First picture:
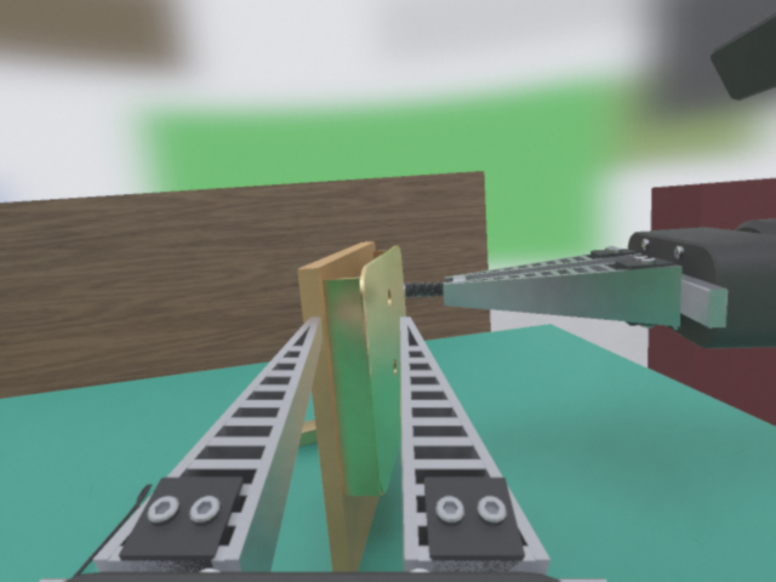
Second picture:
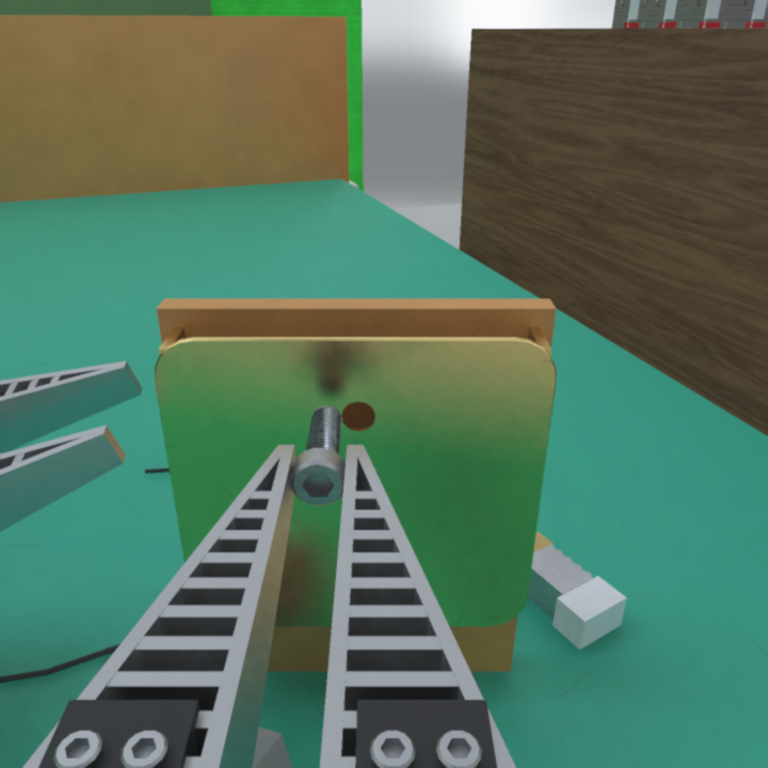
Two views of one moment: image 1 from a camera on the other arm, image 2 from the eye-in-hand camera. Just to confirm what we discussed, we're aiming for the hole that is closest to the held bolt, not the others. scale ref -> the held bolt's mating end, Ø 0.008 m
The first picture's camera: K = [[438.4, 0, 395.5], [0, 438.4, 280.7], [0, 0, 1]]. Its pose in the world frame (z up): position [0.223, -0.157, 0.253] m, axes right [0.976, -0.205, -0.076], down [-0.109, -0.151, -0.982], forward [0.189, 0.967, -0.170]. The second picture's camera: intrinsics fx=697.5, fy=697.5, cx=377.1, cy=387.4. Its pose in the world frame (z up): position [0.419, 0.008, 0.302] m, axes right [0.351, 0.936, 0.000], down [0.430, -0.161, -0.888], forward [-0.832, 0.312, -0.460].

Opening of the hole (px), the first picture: [389, 297]
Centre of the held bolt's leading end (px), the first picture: [405, 290]
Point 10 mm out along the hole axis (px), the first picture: [408, 297]
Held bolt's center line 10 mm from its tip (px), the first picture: [425, 289]
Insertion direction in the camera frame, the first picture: [-0.99, 0.05, 0.16]
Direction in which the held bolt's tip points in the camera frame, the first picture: [-0.99, 0.05, 0.16]
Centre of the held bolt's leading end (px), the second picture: [326, 418]
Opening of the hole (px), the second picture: [358, 416]
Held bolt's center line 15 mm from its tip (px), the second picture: [322, 449]
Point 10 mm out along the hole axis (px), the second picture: [357, 435]
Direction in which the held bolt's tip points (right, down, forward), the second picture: [0.00, -0.46, 0.89]
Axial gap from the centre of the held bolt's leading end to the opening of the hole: 10 mm
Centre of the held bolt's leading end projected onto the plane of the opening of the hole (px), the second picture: [329, 400]
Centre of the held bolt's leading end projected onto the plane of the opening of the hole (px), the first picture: [386, 291]
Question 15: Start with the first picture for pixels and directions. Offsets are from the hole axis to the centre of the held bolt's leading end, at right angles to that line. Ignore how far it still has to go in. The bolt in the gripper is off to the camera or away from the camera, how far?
To the camera, 9 mm.
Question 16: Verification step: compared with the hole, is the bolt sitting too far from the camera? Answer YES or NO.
NO
